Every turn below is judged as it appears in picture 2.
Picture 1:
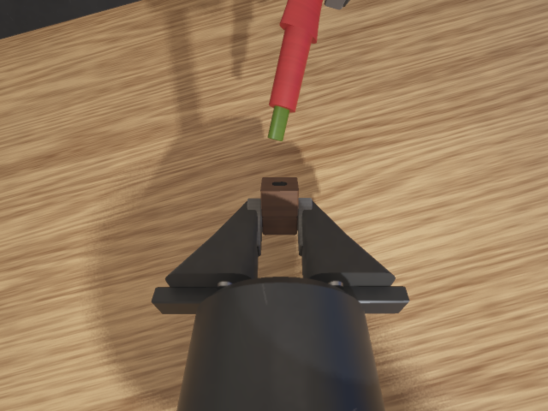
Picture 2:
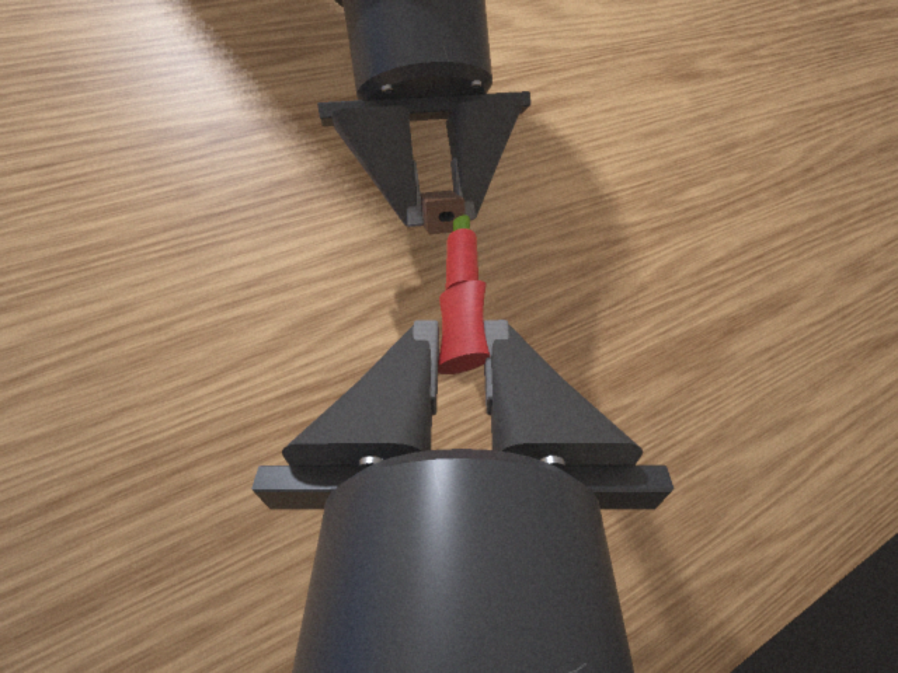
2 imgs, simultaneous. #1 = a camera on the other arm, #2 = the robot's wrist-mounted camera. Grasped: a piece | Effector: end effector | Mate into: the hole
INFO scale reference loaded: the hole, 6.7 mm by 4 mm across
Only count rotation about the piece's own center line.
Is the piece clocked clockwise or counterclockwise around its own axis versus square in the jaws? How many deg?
counterclockwise, 27°
